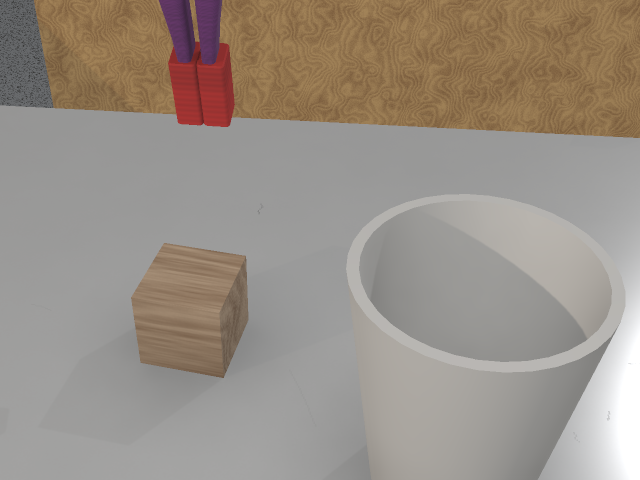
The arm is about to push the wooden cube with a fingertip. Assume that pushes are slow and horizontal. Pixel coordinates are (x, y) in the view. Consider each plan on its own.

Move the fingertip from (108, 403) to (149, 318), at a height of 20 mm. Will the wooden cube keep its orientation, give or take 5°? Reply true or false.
false

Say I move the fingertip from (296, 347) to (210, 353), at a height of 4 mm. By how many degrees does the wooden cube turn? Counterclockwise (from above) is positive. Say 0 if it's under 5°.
-21
